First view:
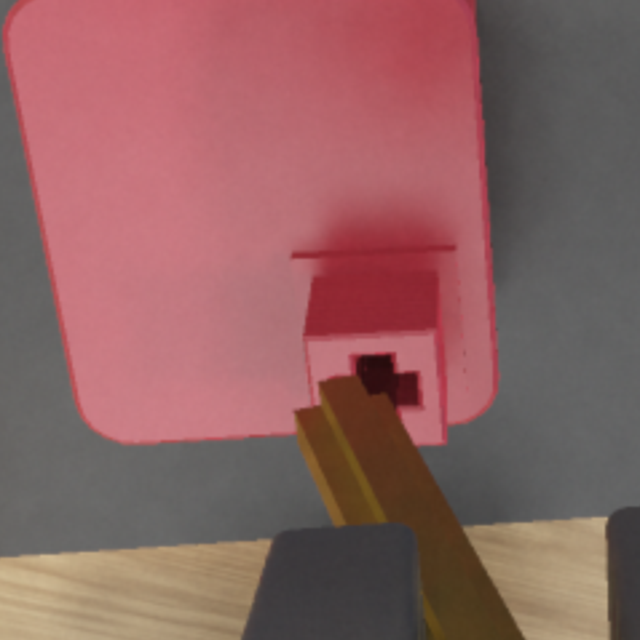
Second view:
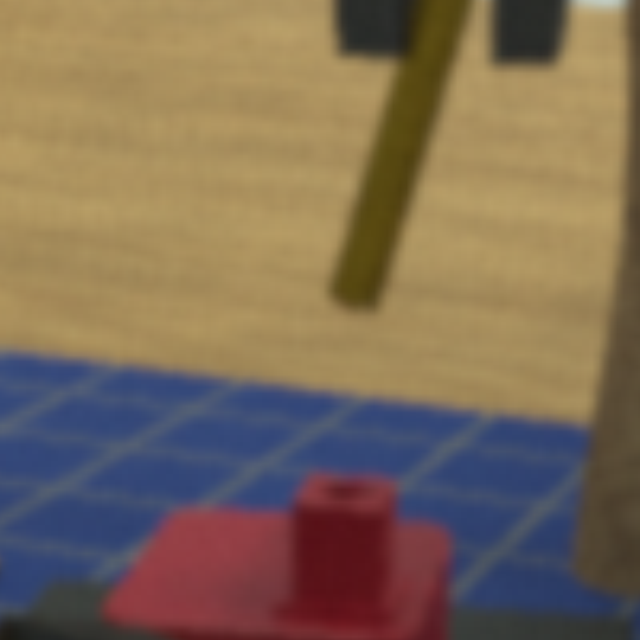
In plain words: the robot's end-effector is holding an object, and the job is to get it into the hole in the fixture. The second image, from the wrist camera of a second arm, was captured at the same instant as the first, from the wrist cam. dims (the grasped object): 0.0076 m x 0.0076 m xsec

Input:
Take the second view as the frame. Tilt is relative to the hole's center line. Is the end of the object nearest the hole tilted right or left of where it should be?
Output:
left
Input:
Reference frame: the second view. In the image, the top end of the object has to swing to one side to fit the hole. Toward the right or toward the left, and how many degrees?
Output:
Toward the left, 15°
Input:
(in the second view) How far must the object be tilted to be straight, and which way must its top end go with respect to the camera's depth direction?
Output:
2 degrees, top end away from the camera
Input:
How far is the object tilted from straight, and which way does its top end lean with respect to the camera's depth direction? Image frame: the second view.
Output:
2 degrees, top end toward the camera
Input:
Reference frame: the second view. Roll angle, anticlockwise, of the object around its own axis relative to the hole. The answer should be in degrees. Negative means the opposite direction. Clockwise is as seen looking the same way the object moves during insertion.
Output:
0
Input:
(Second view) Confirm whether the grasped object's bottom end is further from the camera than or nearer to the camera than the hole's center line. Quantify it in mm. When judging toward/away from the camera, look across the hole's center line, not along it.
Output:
11 mm further
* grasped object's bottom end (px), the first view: (341, 416)
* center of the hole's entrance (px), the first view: (376, 393)
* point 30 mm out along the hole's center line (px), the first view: (364, 559)
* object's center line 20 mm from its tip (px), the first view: (401, 535)
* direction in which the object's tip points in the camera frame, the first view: [-0.39, -0.45, 0.80]
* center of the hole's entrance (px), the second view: (345, 489)
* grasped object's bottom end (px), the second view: (352, 303)
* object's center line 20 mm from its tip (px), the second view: (392, 172)
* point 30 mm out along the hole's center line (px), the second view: (349, 282)
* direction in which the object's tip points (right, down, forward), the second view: [-0.30, 0.91, 0.26]
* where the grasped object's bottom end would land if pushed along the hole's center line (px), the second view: (349, 466)
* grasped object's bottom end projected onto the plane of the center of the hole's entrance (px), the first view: (354, 295)
